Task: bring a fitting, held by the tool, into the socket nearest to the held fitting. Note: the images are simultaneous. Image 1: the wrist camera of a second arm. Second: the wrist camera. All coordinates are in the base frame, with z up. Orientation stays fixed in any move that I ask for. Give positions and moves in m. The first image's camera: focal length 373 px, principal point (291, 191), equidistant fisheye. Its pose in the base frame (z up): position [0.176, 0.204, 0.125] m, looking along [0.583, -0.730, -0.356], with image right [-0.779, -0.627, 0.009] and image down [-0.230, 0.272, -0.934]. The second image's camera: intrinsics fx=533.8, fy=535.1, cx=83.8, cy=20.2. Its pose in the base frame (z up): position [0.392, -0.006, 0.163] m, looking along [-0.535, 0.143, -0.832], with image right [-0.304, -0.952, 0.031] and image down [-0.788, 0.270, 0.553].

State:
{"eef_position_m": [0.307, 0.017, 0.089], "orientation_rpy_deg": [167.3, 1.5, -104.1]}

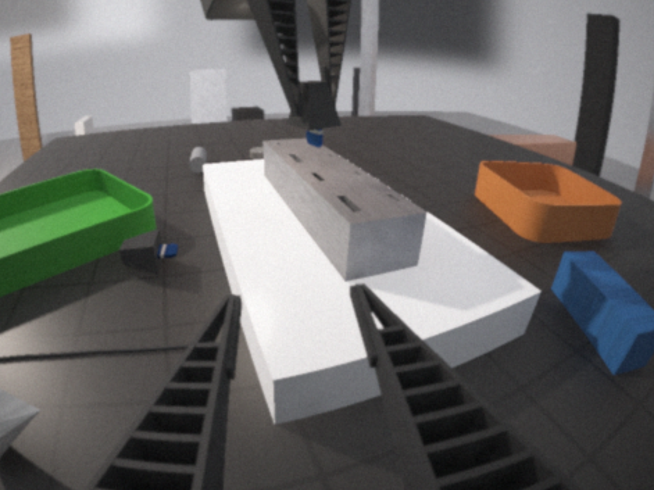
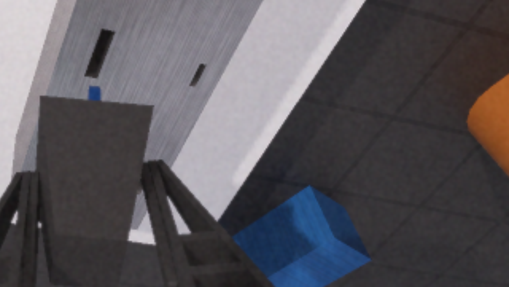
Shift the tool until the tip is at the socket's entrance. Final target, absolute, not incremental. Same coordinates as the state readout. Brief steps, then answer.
Now at [0.307, 0.017, 0.089]
Move by [-0.002, -0.003, -0.021]
x: 0.307 - 0.002 = 0.305
y: 0.017 - 0.003 = 0.014
z: 0.089 - 0.021 = 0.068
Answer: [0.305, 0.014, 0.068]
